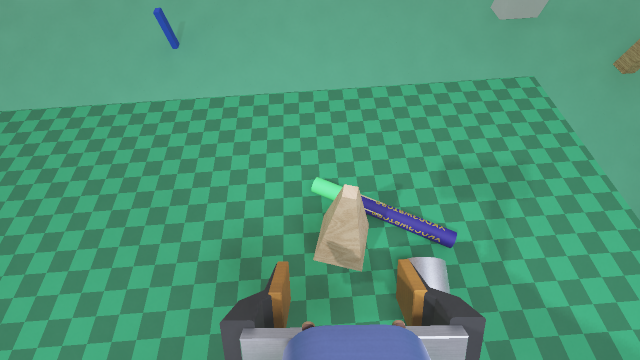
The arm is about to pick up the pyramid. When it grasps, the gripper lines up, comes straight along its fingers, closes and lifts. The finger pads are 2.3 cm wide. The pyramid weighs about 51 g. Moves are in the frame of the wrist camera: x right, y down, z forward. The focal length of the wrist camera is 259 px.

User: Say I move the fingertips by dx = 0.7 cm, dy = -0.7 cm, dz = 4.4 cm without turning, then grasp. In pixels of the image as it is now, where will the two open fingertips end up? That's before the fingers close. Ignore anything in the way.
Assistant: (306, 249) and (388, 247)

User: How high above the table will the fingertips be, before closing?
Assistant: 4.8 cm

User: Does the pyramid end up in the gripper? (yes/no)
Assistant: no
